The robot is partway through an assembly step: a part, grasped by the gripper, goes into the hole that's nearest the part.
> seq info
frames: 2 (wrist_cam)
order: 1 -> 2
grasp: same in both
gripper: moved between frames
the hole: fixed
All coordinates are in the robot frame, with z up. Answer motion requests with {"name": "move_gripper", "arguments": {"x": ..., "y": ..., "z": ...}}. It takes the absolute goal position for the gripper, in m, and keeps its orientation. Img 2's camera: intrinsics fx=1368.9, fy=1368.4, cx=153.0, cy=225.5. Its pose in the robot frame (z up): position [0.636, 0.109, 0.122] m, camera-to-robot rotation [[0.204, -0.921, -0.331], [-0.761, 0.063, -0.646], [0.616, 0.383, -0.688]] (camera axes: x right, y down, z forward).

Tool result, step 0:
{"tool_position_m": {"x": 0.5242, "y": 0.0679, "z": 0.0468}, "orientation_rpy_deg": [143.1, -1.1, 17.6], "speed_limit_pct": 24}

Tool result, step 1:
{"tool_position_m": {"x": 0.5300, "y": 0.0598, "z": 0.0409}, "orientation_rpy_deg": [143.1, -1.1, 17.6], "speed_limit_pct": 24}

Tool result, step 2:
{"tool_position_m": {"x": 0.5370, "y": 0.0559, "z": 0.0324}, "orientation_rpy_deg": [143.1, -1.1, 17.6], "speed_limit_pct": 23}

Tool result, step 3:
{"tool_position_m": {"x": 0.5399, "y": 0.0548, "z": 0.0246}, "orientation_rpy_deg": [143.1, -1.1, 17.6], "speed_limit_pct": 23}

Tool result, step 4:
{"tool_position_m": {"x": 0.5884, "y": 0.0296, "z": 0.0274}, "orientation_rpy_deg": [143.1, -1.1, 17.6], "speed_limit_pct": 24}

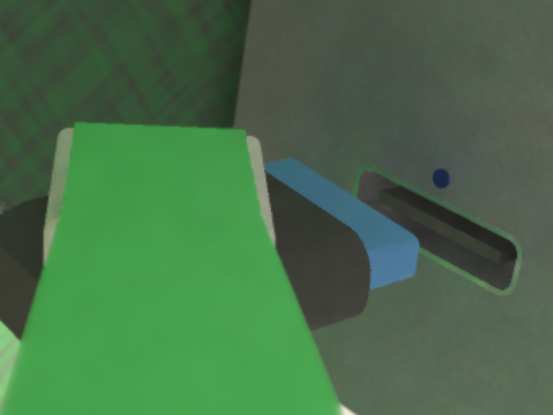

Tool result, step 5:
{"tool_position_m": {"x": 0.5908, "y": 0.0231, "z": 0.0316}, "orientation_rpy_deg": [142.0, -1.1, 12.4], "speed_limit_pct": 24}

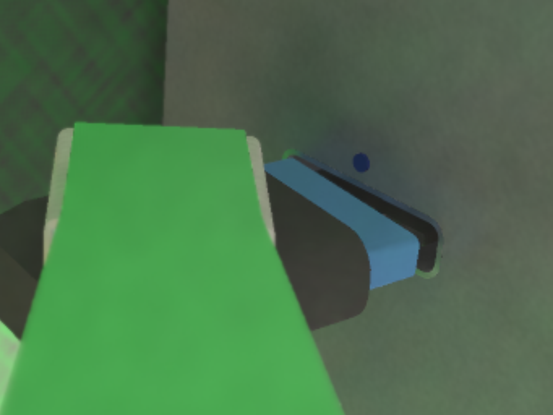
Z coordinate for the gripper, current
0.0316
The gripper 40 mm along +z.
{"name": "move_gripper", "arguments": {"x": 0.5908, "y": 0.0231, "z": 0.0716}}
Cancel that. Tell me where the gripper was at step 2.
{"x": 0.5370, "y": 0.0559, "z": 0.0324}
